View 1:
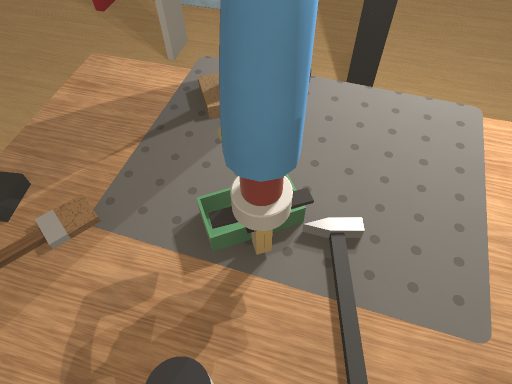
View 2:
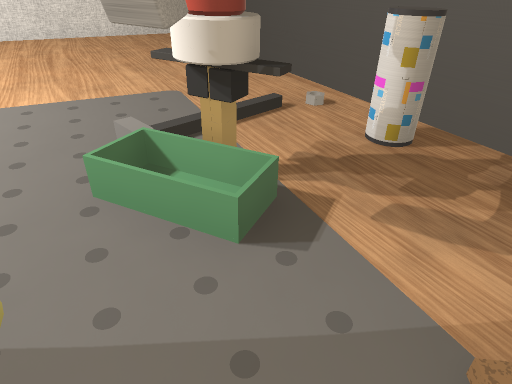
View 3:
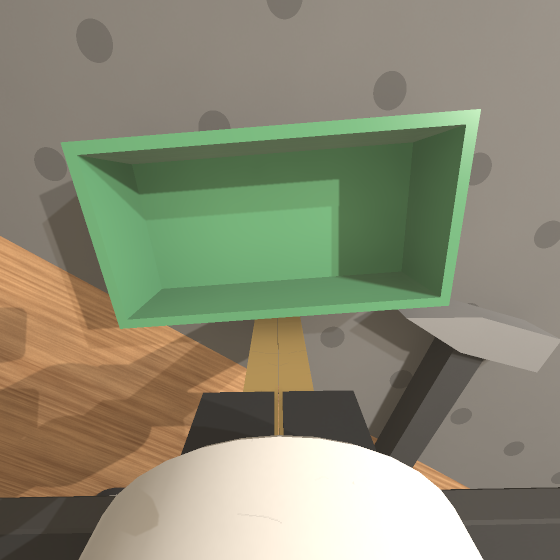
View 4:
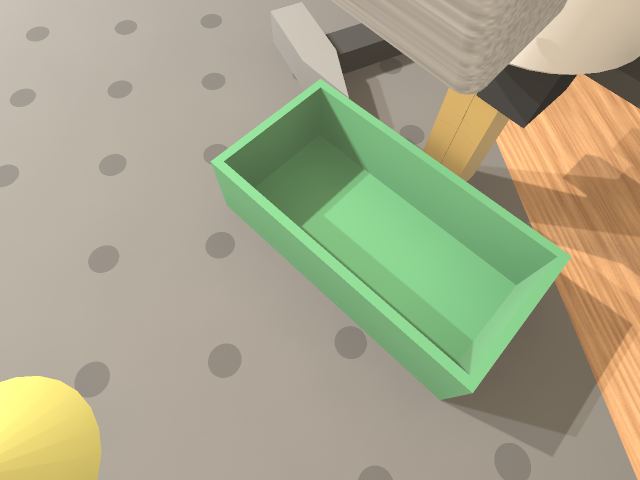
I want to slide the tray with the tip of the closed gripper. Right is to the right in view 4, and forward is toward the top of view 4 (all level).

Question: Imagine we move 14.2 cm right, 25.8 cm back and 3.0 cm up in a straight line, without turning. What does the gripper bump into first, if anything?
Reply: The tray
